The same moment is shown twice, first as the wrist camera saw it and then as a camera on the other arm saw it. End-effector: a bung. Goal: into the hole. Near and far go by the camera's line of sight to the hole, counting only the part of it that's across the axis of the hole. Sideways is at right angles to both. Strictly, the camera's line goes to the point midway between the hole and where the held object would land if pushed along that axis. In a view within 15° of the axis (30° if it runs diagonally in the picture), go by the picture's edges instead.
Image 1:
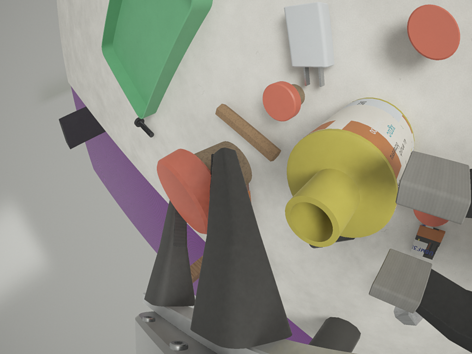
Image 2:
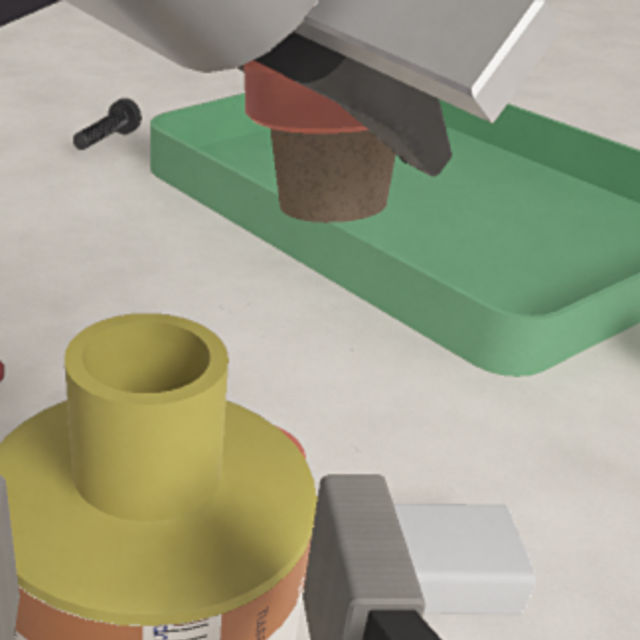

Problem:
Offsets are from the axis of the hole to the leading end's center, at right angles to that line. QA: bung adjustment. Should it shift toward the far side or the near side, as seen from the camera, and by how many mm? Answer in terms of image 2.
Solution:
Near side, 28 mm
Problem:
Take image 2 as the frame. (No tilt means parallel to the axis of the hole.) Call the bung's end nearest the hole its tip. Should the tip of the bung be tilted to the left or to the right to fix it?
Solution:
The tip should be tilted to the left.
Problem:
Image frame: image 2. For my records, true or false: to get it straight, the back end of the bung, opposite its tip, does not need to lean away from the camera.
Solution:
True
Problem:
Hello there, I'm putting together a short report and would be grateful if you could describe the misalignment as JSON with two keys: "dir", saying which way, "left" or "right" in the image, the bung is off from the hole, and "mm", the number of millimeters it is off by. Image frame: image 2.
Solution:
{"dir": "right", "mm": 32}
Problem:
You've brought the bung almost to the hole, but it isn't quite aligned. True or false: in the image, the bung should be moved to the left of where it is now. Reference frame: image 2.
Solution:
True
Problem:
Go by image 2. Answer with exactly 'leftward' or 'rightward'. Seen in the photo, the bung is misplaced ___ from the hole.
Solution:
rightward
